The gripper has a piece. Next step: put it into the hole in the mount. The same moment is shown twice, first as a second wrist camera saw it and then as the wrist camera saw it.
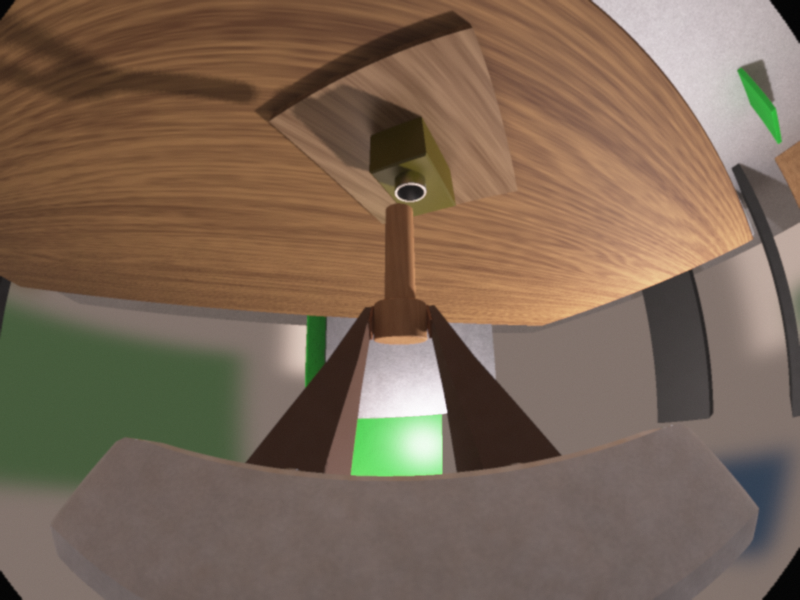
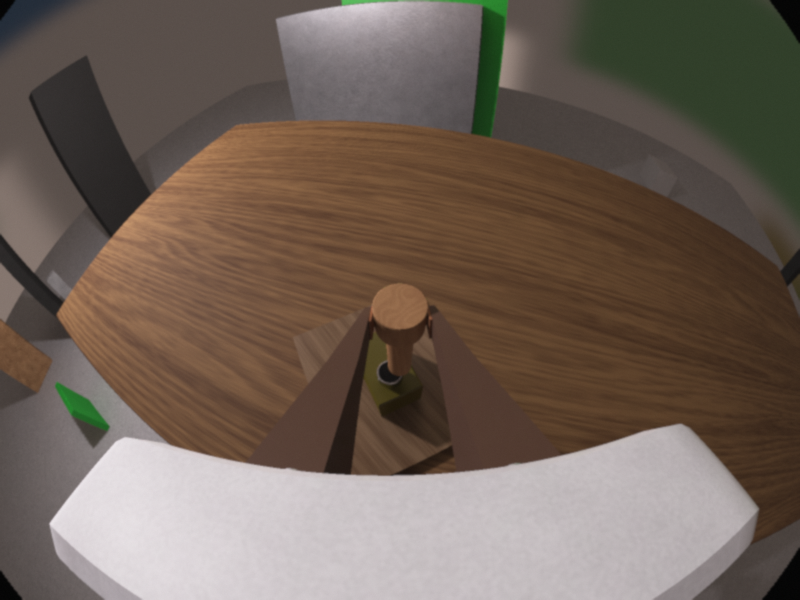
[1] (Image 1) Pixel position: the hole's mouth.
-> (410, 192)
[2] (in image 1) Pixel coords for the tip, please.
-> (399, 211)
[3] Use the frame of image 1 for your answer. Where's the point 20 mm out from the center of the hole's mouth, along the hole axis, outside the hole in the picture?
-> (412, 219)
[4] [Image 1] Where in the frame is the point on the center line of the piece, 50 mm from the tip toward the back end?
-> (399, 289)
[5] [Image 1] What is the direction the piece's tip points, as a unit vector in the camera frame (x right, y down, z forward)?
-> [0.00, -0.95, 0.30]
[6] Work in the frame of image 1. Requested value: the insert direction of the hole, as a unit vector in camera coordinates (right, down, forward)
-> [-0.02, -0.95, 0.30]
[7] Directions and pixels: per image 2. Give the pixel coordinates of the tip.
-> (399, 365)
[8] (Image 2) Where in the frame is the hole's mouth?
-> (389, 371)
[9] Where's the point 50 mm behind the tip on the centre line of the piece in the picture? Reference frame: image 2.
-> (400, 332)
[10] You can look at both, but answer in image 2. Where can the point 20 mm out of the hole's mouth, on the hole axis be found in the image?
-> (388, 361)
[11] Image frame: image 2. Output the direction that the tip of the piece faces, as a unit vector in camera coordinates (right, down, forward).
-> [0.02, 0.58, 0.82]
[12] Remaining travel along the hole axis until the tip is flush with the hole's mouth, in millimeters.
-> 13.8 mm
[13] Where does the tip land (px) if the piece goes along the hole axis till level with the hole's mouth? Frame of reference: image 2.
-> (399, 371)
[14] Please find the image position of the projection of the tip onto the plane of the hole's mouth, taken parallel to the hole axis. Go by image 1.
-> (398, 193)
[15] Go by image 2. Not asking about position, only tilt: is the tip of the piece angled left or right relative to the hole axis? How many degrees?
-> Left, 1°
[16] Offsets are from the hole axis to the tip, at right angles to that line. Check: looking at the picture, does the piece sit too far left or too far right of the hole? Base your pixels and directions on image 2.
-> Too far right
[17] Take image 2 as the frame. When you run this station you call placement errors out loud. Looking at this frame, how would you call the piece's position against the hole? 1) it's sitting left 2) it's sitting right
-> 2
